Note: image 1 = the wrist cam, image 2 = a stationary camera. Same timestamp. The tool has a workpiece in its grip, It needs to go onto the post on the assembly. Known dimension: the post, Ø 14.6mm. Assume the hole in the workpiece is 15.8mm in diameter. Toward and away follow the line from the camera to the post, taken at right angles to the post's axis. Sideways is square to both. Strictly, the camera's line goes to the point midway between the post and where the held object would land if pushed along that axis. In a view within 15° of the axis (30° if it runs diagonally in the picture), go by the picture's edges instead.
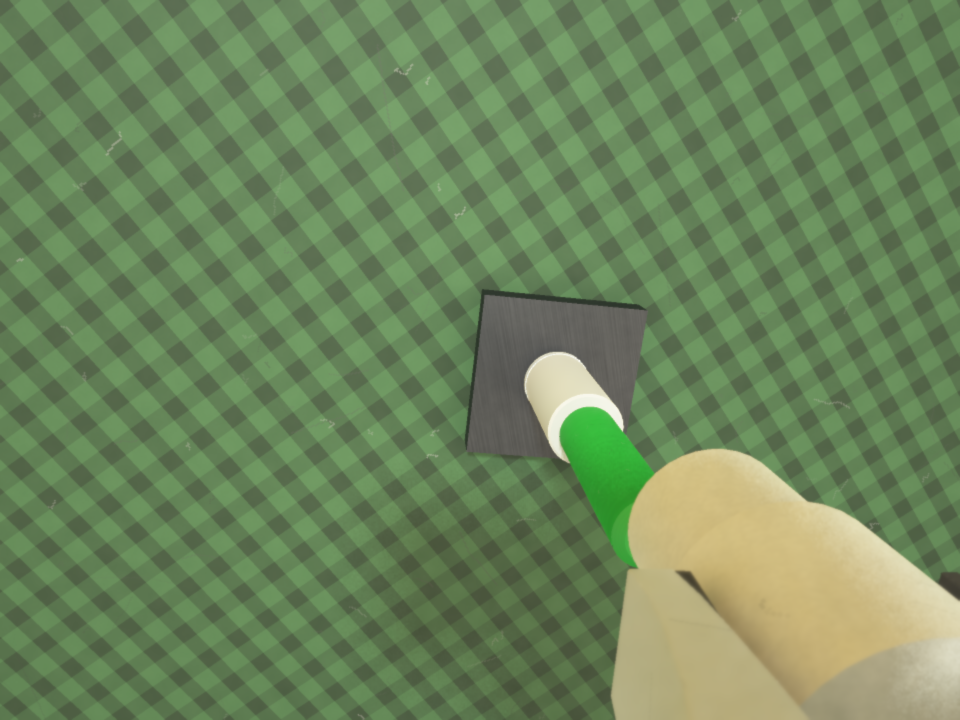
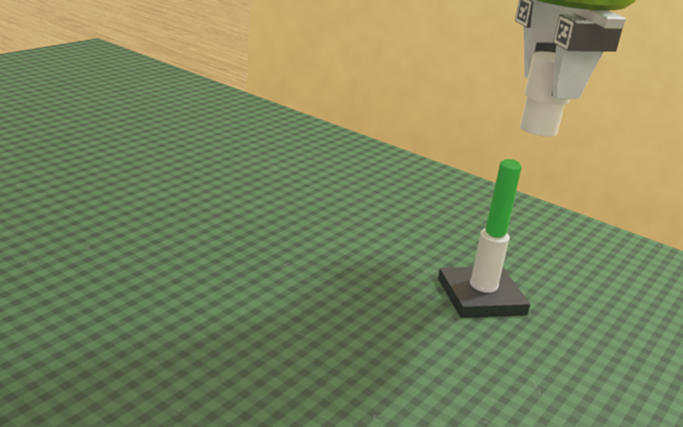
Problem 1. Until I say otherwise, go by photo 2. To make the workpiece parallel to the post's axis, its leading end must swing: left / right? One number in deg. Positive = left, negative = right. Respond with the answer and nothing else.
-1
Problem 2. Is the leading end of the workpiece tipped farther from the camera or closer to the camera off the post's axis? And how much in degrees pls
closer, 1°
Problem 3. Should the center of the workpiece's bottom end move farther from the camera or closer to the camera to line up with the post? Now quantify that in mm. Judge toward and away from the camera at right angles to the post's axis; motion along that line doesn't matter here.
closer, 8.3 mm
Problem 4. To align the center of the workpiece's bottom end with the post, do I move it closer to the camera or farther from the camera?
closer
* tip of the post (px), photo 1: (653, 538)
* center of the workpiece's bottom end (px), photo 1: (707, 524)
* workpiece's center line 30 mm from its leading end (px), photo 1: (812, 653)
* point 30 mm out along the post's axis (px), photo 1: (719, 644)
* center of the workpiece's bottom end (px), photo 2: (538, 129)
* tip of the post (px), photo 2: (511, 161)
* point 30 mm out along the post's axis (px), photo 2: (521, 118)
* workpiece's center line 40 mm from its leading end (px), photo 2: (553, 69)
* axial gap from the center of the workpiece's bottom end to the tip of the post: 22.1 mm
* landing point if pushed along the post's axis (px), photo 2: (530, 161)
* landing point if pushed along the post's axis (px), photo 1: (659, 464)
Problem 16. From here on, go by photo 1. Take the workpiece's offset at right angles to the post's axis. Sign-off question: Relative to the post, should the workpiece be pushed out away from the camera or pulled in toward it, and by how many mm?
Out away from the camera, 11.9 mm
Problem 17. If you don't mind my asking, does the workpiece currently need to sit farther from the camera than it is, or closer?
farther
